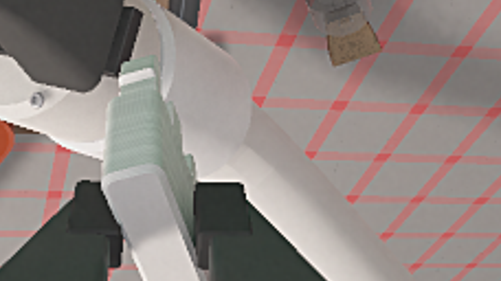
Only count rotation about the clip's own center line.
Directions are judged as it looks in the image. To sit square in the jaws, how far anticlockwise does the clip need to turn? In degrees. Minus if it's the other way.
-18

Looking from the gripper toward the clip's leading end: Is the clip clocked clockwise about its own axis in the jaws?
No

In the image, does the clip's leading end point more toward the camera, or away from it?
Away
